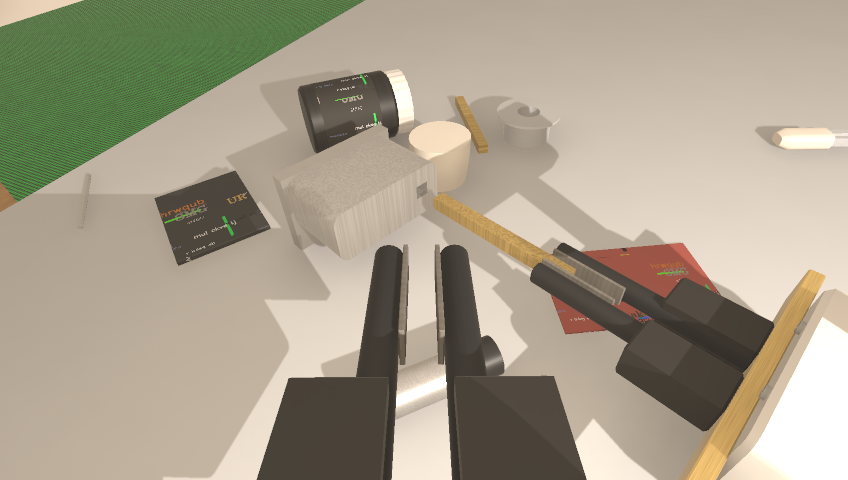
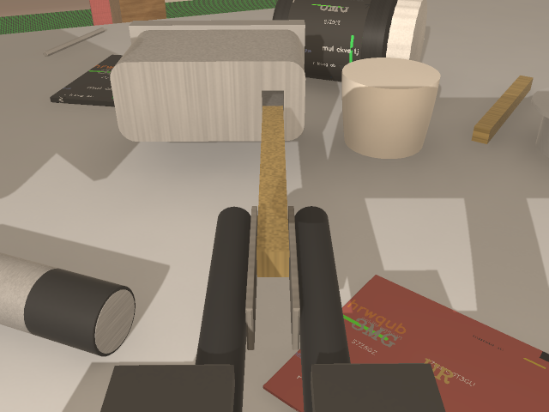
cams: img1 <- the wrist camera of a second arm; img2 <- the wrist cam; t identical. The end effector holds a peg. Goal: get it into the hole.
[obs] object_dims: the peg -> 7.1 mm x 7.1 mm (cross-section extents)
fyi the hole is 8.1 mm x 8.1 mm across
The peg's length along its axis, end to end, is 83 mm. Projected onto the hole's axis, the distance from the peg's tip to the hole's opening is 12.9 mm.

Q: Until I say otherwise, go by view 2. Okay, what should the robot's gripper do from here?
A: It's lined up and straight, so guide it straight in.

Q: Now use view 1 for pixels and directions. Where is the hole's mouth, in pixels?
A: (422, 190)

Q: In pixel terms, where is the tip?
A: (438, 200)

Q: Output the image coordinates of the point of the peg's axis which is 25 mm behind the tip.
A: (472, 220)

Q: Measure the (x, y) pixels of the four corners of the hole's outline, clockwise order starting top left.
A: (416, 187), (426, 181), (427, 192), (417, 199)

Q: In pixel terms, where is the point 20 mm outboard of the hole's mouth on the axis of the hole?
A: (447, 205)

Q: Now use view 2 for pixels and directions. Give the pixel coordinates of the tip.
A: (272, 115)

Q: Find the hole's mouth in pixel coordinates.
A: (272, 100)

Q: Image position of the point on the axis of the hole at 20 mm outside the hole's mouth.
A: (272, 122)

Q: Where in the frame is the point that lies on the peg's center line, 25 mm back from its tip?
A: (272, 147)

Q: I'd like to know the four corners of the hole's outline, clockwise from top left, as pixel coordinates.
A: (261, 90), (283, 90), (283, 111), (262, 111)

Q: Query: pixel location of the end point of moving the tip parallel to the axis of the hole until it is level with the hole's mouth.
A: (272, 101)

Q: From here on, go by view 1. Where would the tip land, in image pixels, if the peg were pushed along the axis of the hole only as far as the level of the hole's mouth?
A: (422, 190)
